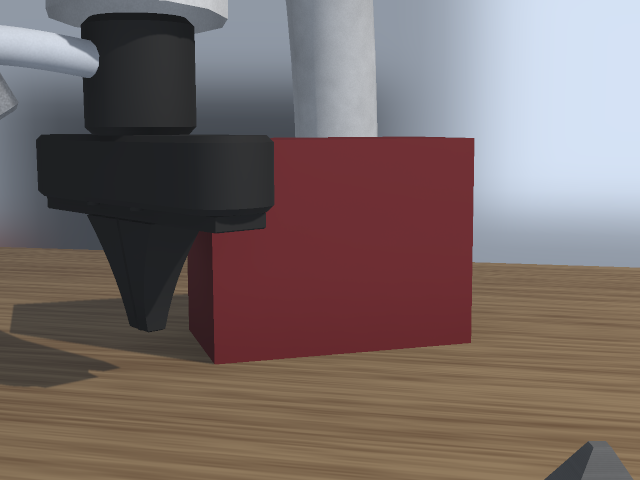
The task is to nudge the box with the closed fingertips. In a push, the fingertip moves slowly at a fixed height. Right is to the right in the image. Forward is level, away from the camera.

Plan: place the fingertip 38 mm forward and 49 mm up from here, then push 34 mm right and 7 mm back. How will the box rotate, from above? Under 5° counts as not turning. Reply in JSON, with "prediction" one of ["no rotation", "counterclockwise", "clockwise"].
{"prediction": "counterclockwise"}
